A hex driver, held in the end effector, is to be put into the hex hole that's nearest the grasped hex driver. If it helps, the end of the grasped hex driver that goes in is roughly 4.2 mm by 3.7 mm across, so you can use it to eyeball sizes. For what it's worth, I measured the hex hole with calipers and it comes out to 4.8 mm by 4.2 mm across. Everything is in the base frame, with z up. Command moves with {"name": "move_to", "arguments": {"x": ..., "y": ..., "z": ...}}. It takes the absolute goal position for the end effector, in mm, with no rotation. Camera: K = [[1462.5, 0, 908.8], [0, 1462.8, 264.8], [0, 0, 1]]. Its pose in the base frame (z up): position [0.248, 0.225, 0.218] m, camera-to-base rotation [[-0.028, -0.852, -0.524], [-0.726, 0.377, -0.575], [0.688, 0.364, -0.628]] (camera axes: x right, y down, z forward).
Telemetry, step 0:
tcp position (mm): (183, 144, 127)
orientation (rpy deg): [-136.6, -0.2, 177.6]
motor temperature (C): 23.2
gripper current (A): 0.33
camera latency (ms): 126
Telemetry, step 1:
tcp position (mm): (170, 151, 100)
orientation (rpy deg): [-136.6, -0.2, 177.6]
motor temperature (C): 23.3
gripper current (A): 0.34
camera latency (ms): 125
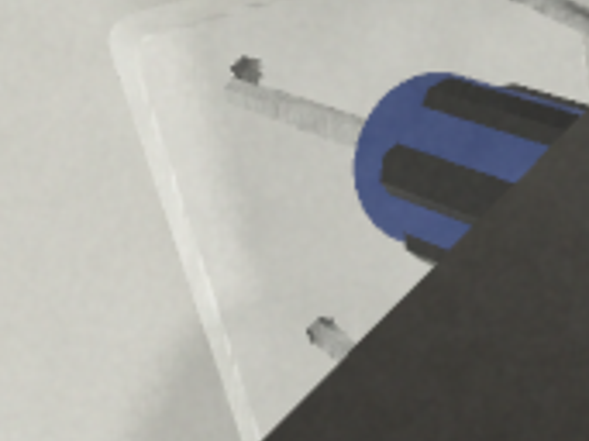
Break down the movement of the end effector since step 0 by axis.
(-13, 7, -27)

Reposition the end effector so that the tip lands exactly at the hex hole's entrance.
{"name": "move_to", "arguments": {"x": 170, "y": 147, "z": 94}}

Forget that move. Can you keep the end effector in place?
{"name": "move_to", "arguments": {"x": 170, "y": 151, "z": 100}}
